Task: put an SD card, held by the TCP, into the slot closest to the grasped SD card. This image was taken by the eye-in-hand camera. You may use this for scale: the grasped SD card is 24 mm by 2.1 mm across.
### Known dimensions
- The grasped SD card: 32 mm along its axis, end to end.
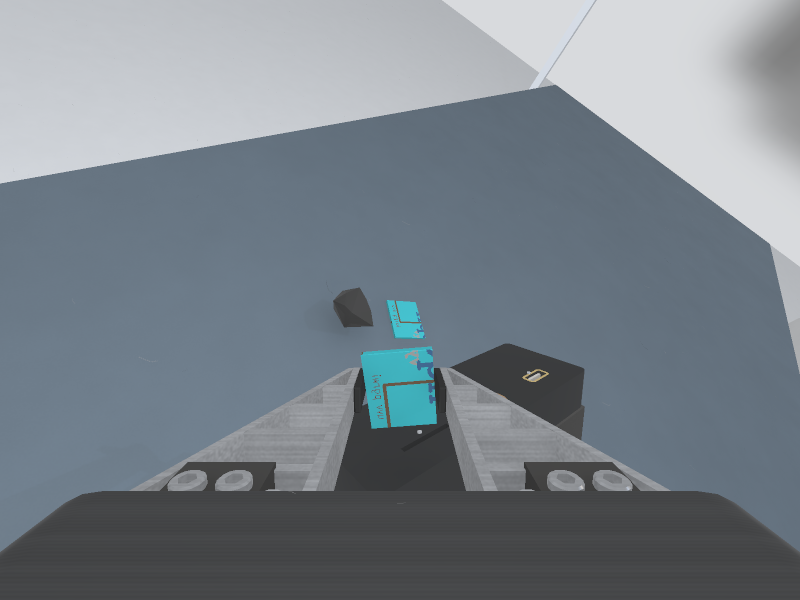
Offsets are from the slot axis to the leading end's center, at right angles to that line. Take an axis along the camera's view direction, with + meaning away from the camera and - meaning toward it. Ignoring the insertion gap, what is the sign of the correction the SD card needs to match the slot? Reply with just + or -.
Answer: +
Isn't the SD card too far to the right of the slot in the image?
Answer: No
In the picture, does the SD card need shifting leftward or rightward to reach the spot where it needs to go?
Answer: It needs shifting rightward.
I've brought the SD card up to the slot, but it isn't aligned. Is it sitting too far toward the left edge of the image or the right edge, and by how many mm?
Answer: The left edge, 8.3 mm
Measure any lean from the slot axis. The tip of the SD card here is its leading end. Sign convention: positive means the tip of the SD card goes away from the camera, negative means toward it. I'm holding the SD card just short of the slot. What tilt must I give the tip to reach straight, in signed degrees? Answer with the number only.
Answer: -8.1
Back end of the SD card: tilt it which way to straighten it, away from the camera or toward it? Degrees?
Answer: Away from the camera, 8.1°
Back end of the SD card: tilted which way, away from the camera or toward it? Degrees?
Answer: Toward the camera, 8.1°
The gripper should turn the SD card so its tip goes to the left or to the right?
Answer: So the tip goes to the left.
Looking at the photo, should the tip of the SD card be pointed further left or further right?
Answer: It should be pointed further left.
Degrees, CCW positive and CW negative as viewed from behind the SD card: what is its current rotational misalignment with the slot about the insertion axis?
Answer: -38.1°
